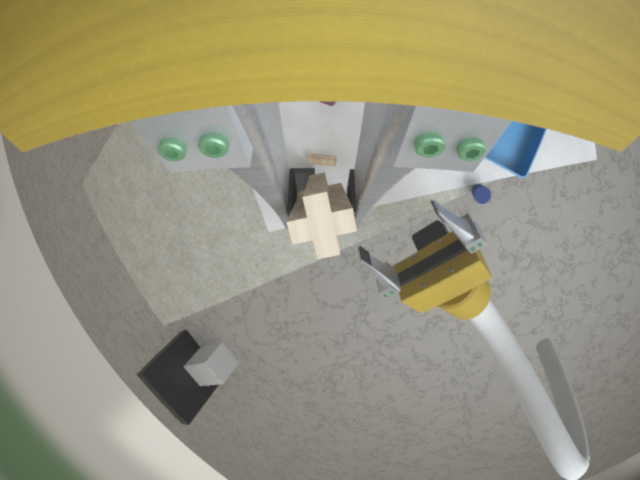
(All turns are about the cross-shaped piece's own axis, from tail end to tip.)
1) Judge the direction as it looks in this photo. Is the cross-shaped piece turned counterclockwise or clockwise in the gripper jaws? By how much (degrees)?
12.3° counterclockwise

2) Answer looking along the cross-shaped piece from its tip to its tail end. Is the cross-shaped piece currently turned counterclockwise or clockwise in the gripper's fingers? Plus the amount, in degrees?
12.3° clockwise
